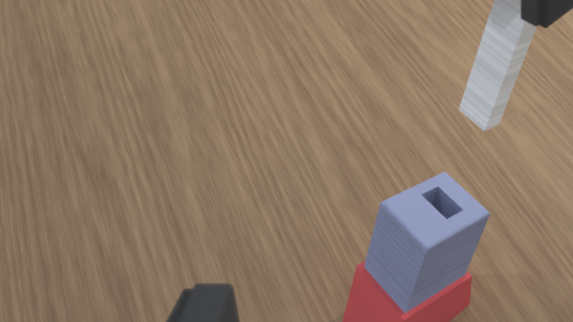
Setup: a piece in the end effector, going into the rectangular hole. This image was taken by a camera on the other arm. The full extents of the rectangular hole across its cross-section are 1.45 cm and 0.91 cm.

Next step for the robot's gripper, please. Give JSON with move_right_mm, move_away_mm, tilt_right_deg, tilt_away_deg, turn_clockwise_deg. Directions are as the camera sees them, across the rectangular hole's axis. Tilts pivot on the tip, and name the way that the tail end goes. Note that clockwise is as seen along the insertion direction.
{"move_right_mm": -2.4, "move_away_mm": -6.0, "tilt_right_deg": 0, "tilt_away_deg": 1, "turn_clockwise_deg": 0}
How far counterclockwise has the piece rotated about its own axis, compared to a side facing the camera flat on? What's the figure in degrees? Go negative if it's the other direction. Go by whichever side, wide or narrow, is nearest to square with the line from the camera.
-32
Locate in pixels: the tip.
(478, 116)
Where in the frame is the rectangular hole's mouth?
(442, 202)
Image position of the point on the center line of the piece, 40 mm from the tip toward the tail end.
(513, 20)
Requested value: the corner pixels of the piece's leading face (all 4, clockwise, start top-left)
(458, 109), (473, 103), (498, 124), (484, 131)
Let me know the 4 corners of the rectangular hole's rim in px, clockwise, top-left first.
(421, 194), (438, 186), (463, 210), (446, 219)
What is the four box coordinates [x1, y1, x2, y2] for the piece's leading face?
[458, 103, 498, 131]
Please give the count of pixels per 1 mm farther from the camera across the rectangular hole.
1.8
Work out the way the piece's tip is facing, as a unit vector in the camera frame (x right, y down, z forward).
[-0.21, 0.76, 0.62]
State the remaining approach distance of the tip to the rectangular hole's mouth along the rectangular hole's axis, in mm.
38.9 mm
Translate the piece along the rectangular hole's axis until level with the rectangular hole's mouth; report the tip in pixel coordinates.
(451, 194)
